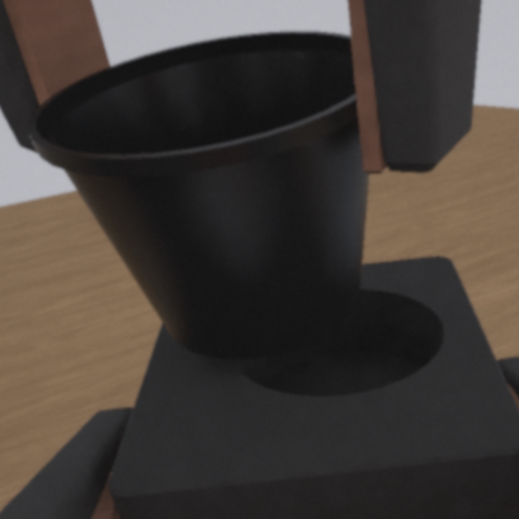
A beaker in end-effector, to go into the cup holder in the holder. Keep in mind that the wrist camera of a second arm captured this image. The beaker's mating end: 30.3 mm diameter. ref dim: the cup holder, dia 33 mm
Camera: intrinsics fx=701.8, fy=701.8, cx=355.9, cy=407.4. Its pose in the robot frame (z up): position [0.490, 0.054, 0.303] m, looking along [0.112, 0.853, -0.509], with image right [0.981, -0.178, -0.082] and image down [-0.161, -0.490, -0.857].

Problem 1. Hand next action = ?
Swing the beaker's back end 3° right and 6° away from the camera, pivoting on its leading end. Move the beaker 10.6 mm right and 4.3 mm toward the camera. Then guide it straight in.
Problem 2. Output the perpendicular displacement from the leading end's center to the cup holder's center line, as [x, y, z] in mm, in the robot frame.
[10.4, -4.8, -0.2]
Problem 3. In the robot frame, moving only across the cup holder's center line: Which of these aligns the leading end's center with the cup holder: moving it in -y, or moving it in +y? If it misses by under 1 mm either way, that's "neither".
-y
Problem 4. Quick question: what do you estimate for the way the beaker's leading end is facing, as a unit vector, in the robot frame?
[0.08, 0.18, -0.98]
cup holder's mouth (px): (337, 336)
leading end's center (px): (263, 298)
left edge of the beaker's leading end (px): (166, 316)
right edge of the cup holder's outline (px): (441, 321)
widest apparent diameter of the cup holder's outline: 213 px
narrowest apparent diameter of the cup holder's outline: 105 px
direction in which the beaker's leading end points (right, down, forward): [0.12, 0.74, 0.66]
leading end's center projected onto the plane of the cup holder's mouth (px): (269, 332)
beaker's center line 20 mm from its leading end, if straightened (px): (239, 168)
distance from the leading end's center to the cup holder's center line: 11.4 mm
